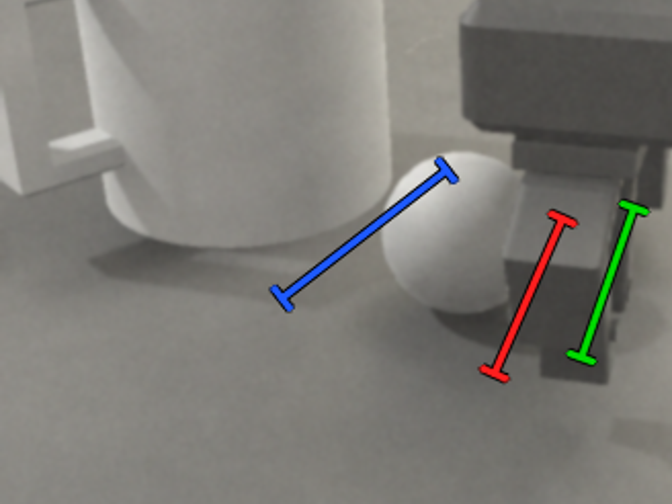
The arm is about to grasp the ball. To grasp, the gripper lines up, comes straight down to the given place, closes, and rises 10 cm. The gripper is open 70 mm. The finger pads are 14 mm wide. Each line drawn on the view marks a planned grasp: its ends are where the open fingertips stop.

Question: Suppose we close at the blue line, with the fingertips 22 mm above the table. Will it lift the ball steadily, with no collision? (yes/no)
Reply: no
